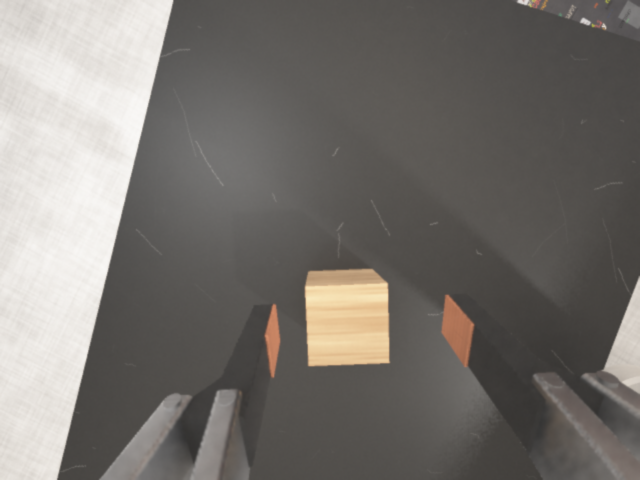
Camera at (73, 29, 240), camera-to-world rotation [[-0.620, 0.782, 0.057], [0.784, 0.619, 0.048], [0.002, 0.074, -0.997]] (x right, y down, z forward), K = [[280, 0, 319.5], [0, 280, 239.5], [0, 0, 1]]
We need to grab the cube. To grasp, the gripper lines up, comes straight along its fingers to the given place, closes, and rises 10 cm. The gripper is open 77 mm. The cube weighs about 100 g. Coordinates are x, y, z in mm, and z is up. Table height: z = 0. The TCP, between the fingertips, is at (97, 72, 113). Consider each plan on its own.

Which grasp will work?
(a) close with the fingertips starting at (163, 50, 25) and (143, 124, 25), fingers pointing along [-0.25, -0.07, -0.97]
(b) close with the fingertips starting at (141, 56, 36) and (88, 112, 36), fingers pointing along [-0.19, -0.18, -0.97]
(b)
